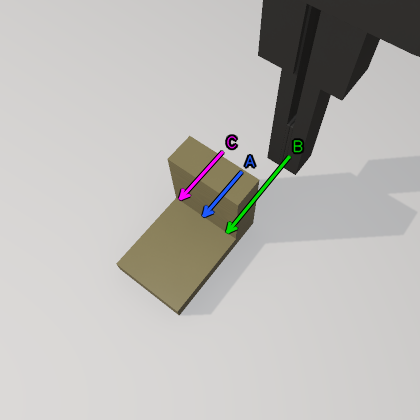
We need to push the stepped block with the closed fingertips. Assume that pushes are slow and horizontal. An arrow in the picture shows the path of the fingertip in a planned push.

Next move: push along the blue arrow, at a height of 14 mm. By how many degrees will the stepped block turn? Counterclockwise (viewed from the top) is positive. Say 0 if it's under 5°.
0
